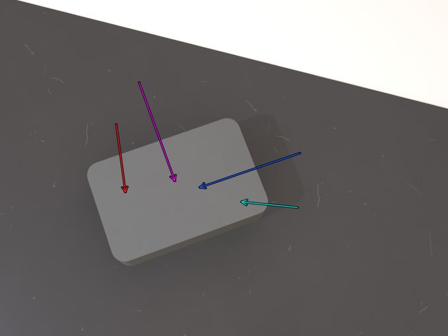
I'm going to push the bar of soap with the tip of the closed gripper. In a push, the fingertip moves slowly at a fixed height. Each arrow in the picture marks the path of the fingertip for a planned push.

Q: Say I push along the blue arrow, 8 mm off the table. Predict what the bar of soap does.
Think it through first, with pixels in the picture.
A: The push goes from (300, 153) to (200, 187).
In the picture, it goes mostly left.
The center of mass is at (178, 192).
The push's line passes through the center of mass.
Pushing left, through the center of mass, slides it with almost no turn.
Answer: It slides along with almost no turn.
